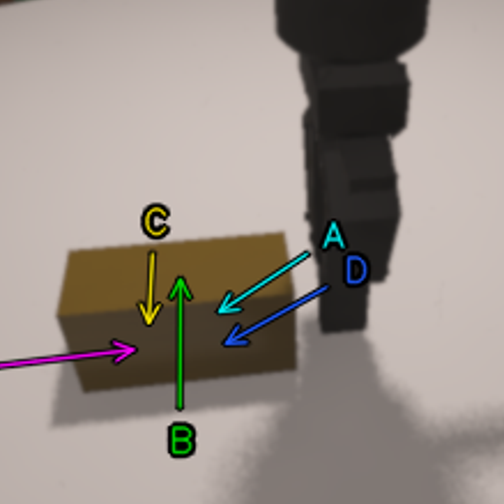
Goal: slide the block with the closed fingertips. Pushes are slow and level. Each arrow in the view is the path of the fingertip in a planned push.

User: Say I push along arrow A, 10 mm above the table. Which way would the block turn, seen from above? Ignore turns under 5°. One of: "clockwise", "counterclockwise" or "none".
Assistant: clockwise
